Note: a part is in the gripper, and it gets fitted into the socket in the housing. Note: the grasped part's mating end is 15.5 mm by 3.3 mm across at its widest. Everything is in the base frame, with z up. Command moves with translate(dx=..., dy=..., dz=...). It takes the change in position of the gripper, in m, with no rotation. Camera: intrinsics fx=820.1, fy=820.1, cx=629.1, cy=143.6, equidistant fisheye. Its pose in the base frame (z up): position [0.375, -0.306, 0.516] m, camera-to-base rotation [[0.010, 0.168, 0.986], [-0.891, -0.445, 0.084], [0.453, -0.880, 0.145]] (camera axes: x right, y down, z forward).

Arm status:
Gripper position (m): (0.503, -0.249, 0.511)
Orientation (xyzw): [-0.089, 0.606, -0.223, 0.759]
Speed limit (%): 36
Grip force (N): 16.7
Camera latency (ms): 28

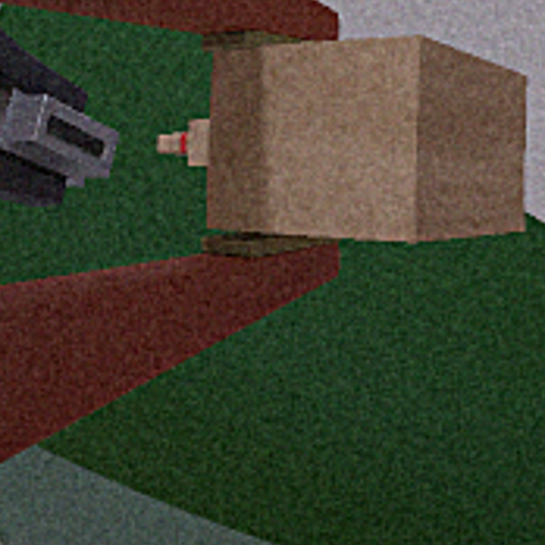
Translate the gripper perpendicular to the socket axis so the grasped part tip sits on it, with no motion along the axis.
translate(dx=-0.002, dy=0.002, dz=0.002)

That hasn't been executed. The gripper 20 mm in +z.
translate(dx=0.000, dy=0.000, dz=0.020)
